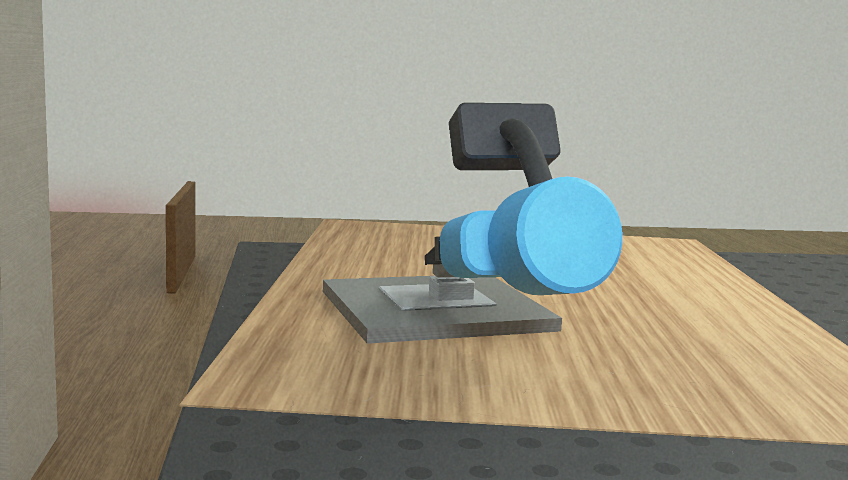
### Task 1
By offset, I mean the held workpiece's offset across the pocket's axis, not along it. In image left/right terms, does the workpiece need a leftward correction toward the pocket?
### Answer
No
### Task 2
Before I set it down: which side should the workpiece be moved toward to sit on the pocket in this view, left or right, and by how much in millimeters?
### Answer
Right, 4.5 millimeters
